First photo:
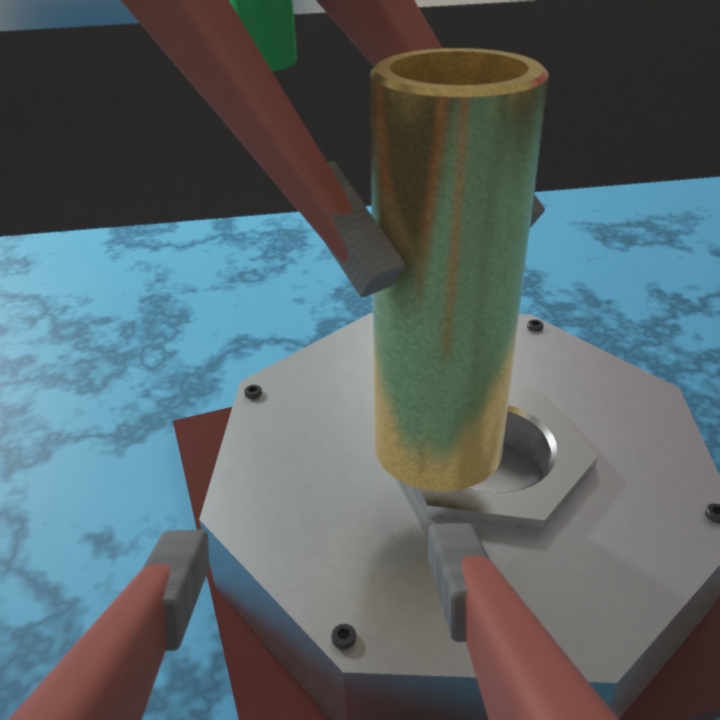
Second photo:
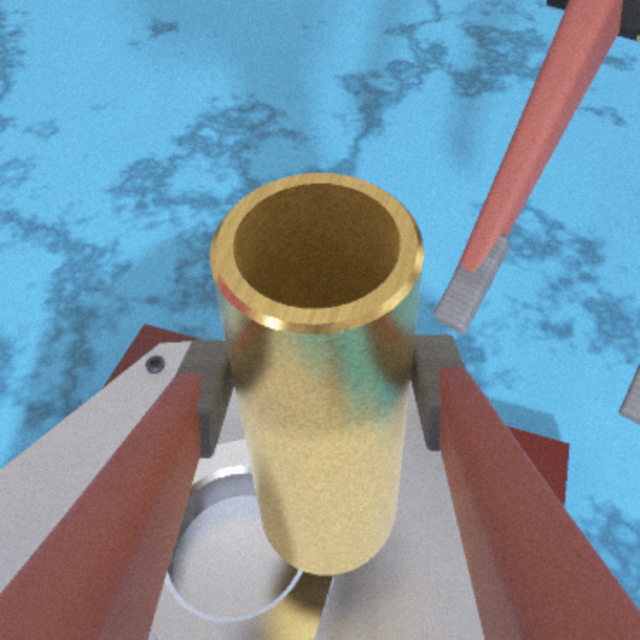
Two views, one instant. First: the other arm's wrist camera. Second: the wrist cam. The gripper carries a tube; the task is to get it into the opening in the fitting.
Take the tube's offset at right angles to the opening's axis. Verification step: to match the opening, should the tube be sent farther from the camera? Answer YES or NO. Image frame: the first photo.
YES

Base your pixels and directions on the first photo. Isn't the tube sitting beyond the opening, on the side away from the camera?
No

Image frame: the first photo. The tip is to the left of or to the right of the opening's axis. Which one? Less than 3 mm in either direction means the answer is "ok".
left

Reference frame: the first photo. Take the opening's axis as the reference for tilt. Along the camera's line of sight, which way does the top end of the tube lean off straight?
Away from the camera
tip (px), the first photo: (437, 445)
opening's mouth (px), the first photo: (490, 444)
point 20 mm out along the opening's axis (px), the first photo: (495, 393)
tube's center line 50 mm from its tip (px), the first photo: (446, 284)
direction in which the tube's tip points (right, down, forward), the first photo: [0.02, 0.82, 0.57]
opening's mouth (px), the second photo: (236, 537)
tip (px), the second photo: (328, 501)
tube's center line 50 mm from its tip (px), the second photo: (324, 397)
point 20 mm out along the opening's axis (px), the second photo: (230, 503)
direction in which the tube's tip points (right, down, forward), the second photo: [-0.01, 0.74, 0.68]
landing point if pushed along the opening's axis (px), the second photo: (328, 527)
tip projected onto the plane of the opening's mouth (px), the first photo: (435, 485)
